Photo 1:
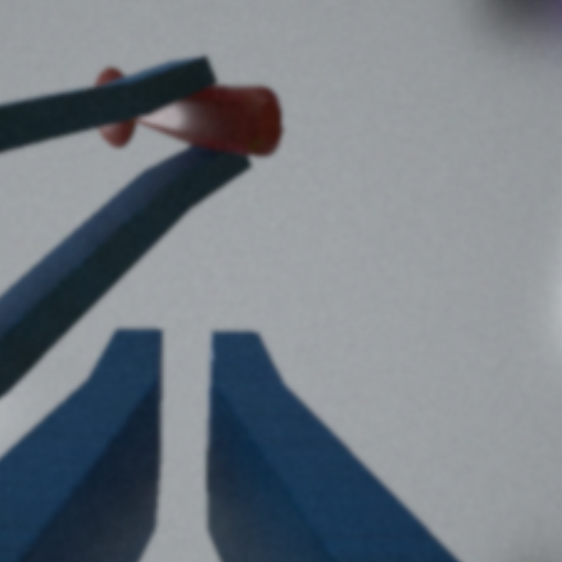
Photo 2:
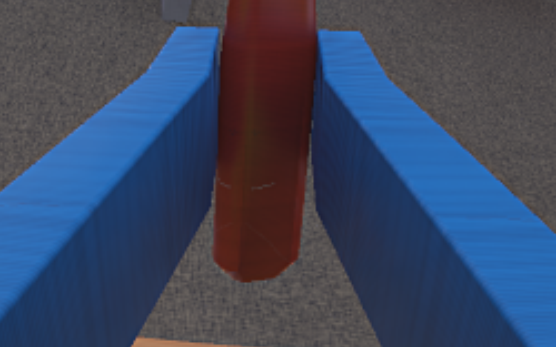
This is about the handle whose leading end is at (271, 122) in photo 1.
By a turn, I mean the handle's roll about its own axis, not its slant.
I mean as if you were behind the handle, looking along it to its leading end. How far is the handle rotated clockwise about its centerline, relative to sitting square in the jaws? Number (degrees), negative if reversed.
-20
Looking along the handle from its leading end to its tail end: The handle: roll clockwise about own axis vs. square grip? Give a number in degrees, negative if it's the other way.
20
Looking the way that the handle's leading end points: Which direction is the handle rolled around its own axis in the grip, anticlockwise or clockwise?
Anticlockwise
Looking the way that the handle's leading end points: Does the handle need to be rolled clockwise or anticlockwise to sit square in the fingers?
Clockwise
